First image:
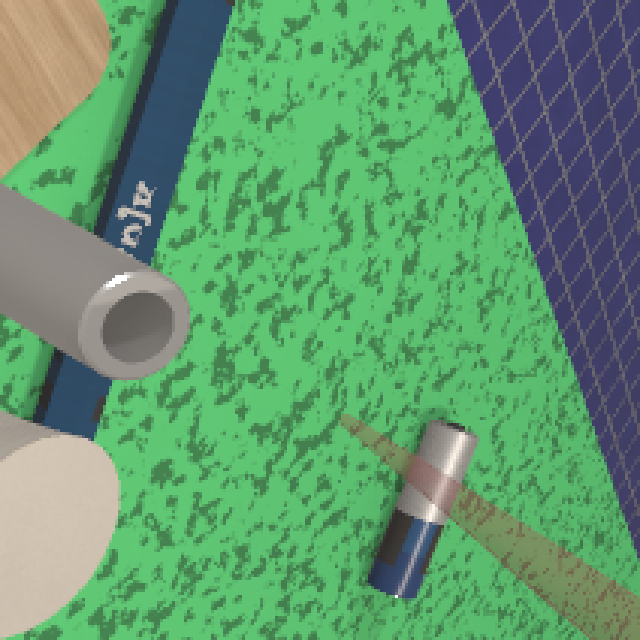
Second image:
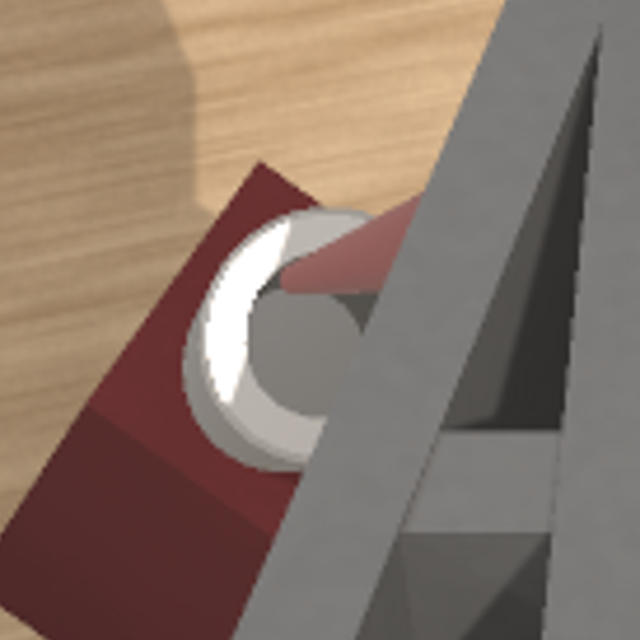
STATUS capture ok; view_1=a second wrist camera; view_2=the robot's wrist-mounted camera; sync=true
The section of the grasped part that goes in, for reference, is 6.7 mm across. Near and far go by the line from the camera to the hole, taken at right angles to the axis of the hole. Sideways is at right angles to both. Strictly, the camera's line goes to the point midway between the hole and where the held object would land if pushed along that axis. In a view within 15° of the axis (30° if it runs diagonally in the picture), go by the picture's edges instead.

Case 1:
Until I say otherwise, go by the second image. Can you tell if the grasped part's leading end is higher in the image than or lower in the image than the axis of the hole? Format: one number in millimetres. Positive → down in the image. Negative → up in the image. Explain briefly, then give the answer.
Tip at (294, 279), hole at (326, 334)
Gap along the axis ≈ 33.9 mm
Pushed straight in, it lands at (268, 310)
Its miss has a component of 23.6 px up in the image
Scale that way ≈ 20.11 px/mm
Offset = 23.6 / 20.11 = 1.2 mm
Answer: -1.2
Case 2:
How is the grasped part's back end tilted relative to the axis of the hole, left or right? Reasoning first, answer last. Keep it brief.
Tip at (294, 279)
10 mm back along its center line: (360, 261)
If it were straight, that would be at (304, 268)
The difference has a component of 56.0 px right
At about 23.64 px/mm, that's 56.0 / 23.64 = 2.4 mm
Its back end leans asin(2.4 / 10) = 14° that way, so its tip points left
Answer: Right
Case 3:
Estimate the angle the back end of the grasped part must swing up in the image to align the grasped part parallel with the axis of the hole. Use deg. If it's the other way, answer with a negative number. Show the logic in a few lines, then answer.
Tip at (294, 279)
10 mm back along its center line: (360, 261)
If it were straight, that would be at (304, 268)
The difference has a component of 7.6 px up in the image
At about 24.2 px/mm, that's 7.6 / 24.2 = 0.3 mm
Its back end leans asin(0.3 / 10) = 2° that way, so its tip points down in the image
Answer: -2
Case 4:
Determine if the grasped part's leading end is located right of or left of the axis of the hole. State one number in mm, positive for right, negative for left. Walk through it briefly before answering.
Tip at (294, 279), hole at (326, 334)
Gap along the axis ≈ 33.9 mm
Pushed straight in, it lands at (268, 310)
Its miss has a component of 59.3 px left
Scale that way ≈ 19.6 px/mm
Offset = 59.3 / 19.6 = 3.0 mm
Answer: -3.0
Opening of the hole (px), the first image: (138, 327)
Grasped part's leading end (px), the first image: (344, 418)
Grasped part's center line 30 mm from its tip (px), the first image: (571, 586)
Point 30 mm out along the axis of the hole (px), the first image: (317, 432)
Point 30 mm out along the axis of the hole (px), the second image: (357, 310)
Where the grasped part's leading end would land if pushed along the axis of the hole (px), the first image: (138, 299)
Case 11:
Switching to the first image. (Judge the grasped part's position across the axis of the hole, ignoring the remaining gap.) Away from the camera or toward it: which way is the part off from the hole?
toward
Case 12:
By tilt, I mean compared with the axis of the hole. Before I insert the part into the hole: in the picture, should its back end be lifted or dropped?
Lifted
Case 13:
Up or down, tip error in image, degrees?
Up 6°
